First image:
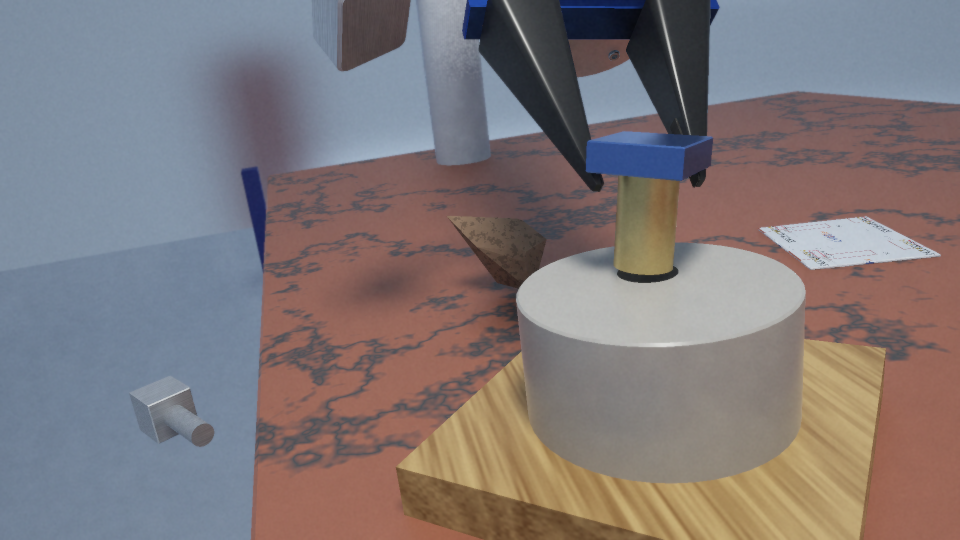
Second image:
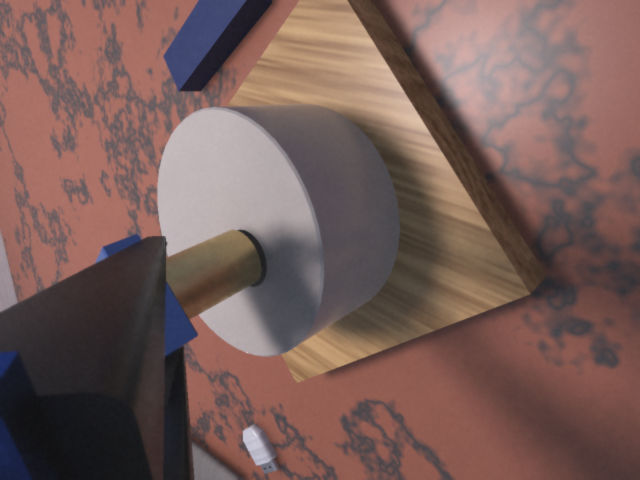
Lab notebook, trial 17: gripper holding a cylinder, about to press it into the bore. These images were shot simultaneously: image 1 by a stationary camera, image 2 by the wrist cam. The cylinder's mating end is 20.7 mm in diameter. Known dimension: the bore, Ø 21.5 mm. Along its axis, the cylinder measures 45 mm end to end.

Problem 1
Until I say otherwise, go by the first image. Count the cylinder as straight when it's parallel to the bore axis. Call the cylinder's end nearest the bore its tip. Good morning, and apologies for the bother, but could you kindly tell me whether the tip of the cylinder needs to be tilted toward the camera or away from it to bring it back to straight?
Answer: Away
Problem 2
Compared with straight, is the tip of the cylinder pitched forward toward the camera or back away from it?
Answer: The tip is pitched forward toward the camera.
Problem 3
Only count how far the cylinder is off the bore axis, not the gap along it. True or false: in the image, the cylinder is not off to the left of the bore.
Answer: False
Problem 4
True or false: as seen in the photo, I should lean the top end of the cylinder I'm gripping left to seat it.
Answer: True
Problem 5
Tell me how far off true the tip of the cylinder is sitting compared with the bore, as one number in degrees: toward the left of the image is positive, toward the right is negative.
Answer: 6°
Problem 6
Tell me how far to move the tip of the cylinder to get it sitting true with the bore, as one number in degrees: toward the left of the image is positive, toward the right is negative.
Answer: -6°
